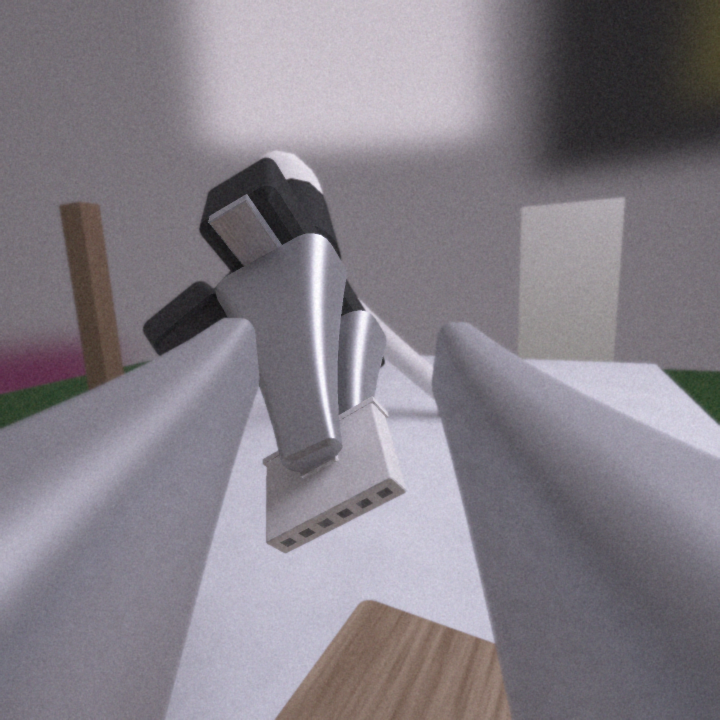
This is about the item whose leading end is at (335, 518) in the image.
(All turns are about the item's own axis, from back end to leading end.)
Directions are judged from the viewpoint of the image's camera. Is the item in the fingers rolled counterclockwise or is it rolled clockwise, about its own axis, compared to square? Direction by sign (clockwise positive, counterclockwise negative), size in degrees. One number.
-6
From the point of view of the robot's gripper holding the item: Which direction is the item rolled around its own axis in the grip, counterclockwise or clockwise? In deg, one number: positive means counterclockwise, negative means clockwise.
-6
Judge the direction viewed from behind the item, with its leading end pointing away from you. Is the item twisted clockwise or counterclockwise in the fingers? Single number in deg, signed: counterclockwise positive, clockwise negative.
-6
